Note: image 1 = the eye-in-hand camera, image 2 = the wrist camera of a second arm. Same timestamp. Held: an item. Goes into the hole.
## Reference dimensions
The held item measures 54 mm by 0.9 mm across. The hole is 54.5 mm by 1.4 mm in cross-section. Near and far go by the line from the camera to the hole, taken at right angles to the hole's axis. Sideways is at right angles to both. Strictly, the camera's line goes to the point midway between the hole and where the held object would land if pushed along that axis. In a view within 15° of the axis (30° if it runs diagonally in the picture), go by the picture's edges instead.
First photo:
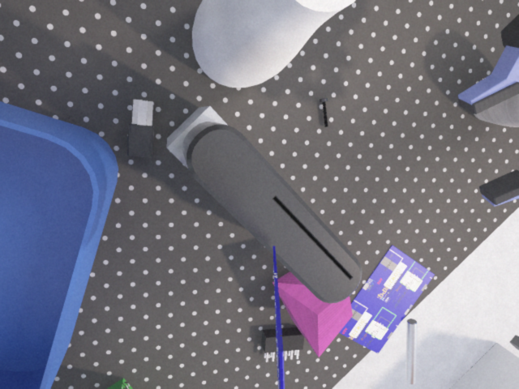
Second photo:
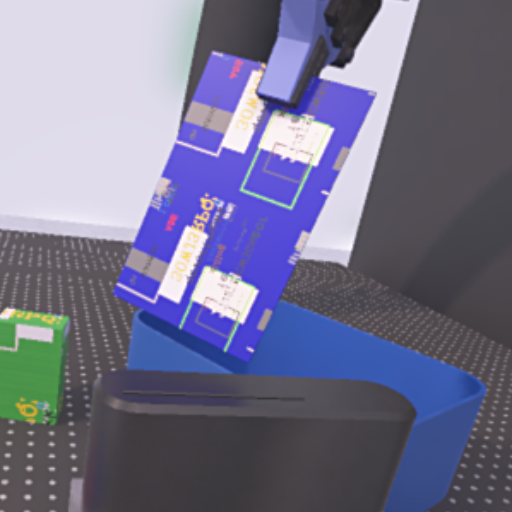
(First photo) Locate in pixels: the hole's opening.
(314, 240)
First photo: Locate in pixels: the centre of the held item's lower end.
(276, 310)
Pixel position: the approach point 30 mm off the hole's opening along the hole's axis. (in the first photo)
(346, 268)
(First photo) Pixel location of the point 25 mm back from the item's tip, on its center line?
(277, 338)
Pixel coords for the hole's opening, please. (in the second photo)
(216, 395)
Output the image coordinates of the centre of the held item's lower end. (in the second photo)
(176, 326)
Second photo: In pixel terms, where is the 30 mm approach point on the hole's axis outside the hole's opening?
(236, 296)
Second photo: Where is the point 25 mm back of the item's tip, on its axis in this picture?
(207, 257)
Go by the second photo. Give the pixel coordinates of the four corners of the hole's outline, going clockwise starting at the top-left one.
(126, 391), (299, 397), (301, 399), (127, 393)
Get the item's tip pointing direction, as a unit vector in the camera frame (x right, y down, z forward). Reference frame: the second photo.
[-0.39, 0.90, 0.19]
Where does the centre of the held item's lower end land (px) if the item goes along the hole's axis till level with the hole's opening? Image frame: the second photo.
(172, 351)
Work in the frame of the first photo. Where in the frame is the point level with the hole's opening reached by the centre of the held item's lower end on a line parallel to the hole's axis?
(270, 299)
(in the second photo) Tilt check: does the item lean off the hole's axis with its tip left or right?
Left
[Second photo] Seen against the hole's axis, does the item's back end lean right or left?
Right
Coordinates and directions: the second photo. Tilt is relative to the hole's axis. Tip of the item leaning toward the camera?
Yes
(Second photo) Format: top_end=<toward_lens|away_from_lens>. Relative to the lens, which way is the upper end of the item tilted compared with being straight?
top_end=away_from_lens
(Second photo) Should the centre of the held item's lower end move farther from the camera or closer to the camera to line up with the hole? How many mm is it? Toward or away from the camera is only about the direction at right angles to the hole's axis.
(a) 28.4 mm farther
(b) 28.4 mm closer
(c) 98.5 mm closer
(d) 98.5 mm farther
b
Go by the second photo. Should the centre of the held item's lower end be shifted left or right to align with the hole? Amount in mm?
15.9 mm right
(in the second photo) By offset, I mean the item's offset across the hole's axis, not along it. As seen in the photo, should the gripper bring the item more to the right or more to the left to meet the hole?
It should bring it more to the right.
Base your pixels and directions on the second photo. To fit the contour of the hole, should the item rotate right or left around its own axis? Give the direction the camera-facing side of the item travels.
Right
